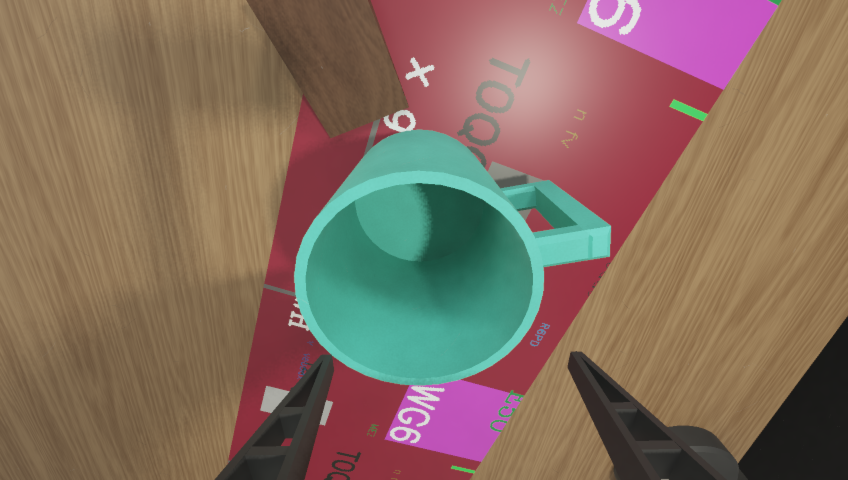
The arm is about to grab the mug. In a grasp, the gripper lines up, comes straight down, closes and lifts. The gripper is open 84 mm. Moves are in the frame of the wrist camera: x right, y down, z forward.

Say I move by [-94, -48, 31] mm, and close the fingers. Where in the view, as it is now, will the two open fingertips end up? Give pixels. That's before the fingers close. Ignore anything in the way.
[140, 229] and [329, 227]

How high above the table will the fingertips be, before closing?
48 mm

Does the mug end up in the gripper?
No.

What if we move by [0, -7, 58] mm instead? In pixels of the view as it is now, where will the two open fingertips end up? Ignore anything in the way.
[362, 310] and [522, 308]
